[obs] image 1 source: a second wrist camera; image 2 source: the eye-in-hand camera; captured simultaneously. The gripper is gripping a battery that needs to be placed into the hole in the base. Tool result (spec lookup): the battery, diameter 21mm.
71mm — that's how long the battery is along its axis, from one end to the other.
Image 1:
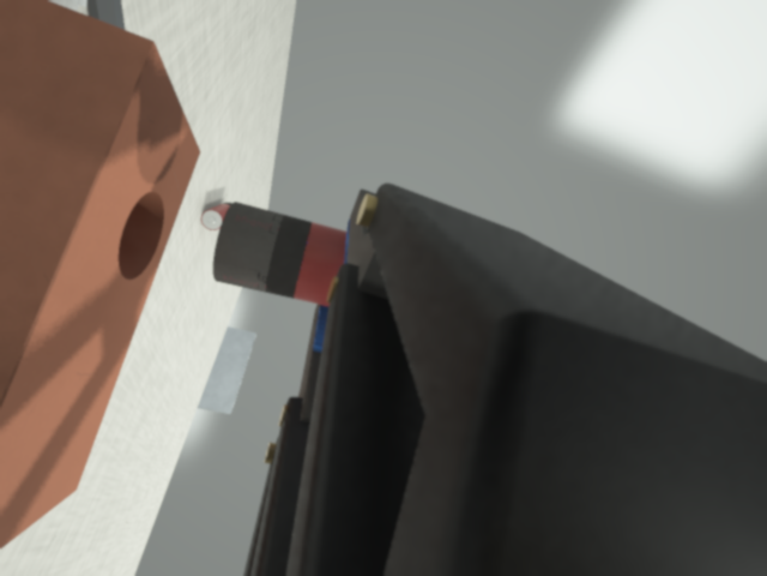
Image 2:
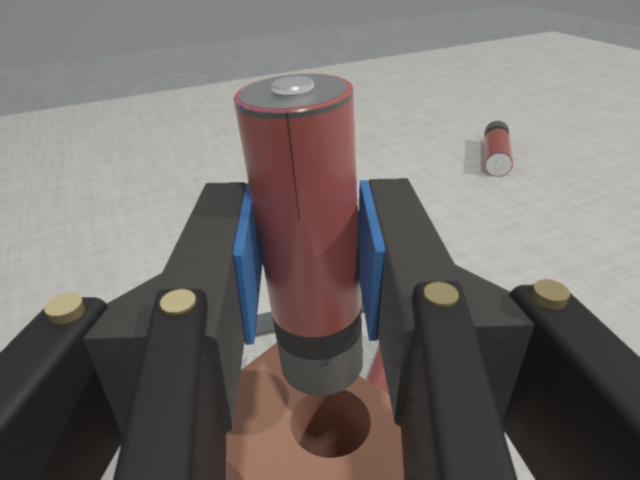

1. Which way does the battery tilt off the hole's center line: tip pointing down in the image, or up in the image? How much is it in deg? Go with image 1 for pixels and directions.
Down, 2 degrees
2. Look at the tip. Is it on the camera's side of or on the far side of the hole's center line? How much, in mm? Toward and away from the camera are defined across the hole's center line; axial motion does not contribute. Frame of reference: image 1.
Far side, 3.2 mm
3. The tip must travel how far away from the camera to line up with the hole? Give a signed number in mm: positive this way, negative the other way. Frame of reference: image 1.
-3.2
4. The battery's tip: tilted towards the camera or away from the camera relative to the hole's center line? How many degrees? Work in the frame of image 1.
Away, 1 degree
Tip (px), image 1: (225, 241)
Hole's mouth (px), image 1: (143, 236)
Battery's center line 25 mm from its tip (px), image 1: (321, 264)
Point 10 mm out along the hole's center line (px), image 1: (188, 248)
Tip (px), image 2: (322, 362)
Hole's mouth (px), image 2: (330, 420)
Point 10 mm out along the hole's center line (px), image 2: (329, 396)
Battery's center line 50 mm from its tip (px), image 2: (303, 190)
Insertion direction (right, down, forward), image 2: [0.03, 0.83, 0.56]
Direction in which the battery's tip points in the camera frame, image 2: [0.07, 0.82, 0.56]
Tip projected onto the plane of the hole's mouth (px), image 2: (323, 404)
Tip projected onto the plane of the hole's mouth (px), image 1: (153, 221)
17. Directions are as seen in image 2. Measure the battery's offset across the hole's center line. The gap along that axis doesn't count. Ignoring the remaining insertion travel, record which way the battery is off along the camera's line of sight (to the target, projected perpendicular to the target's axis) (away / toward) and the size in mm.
Away, 5.0 mm
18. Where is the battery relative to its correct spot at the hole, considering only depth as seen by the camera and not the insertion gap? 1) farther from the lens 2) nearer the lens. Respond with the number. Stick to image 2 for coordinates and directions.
1
